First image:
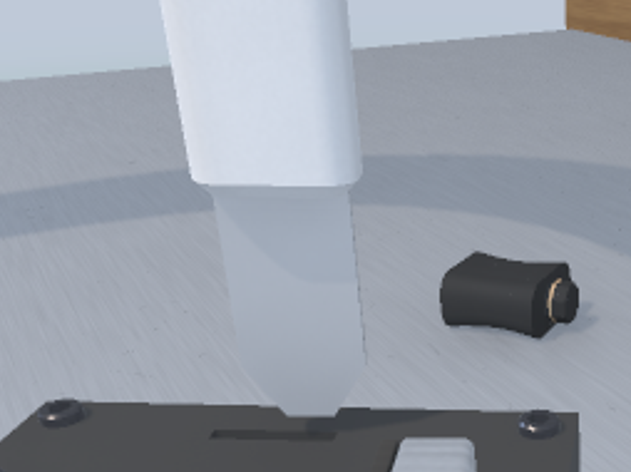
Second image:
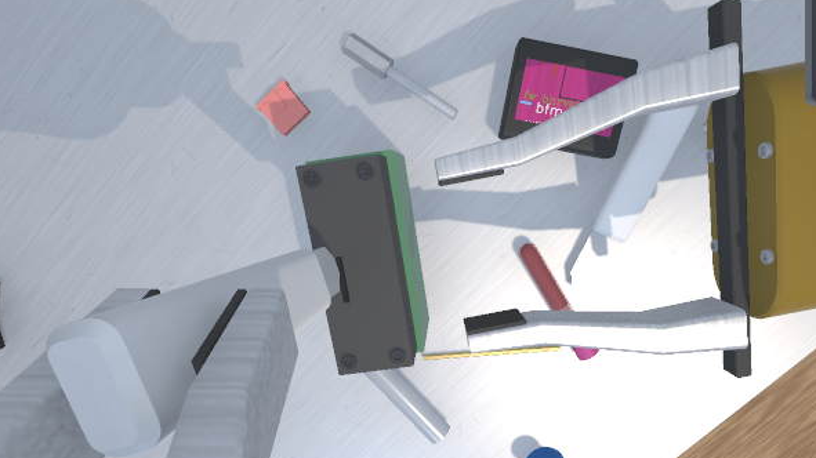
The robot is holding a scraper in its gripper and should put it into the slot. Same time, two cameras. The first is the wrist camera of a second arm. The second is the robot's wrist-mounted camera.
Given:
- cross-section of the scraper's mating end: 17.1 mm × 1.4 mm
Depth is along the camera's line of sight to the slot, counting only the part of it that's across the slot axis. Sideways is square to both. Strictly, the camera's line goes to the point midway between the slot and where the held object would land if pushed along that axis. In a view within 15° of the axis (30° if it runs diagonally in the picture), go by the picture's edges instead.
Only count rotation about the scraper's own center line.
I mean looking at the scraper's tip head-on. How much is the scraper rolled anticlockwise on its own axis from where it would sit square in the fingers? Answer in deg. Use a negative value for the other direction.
-16
